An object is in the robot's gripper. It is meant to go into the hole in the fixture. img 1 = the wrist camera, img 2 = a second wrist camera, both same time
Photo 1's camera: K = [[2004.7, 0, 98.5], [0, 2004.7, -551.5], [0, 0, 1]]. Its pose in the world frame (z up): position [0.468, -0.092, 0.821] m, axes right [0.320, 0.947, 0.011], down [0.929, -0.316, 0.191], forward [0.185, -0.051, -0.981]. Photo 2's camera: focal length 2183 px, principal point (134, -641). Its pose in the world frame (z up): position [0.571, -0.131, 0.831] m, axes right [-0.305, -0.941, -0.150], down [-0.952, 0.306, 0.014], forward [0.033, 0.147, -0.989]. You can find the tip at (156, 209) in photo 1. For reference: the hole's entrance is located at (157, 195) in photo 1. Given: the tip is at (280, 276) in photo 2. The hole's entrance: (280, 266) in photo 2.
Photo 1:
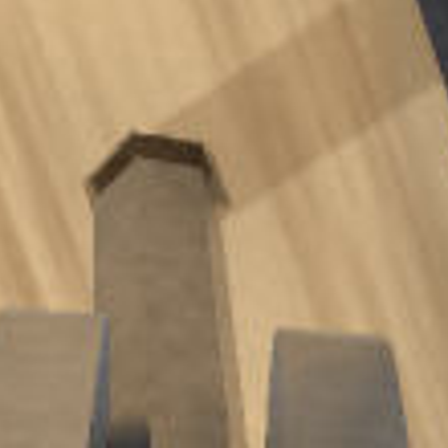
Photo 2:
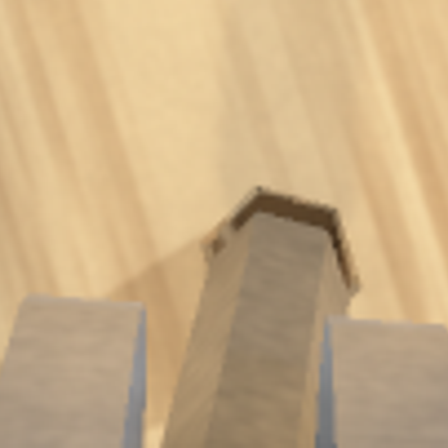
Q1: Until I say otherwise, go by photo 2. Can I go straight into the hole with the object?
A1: Yes. It's lined up and straight, so guide it straight in.

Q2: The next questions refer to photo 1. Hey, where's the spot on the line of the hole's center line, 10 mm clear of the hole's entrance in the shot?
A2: (165, 305)

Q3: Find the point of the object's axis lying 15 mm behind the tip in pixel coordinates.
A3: (168, 387)

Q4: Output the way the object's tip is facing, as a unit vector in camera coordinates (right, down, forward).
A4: [-0.01, -0.19, 0.98]

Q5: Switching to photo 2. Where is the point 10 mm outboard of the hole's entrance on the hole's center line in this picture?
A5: (262, 357)

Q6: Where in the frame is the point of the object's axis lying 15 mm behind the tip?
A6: (252, 424)

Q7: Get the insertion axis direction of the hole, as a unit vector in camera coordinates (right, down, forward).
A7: [0.15, -0.01, 0.99]

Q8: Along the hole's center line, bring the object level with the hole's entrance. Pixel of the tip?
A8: (282, 265)

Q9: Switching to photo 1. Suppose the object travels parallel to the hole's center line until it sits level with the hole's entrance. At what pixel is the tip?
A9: (155, 195)

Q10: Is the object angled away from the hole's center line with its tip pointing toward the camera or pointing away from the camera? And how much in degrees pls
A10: 0 deg
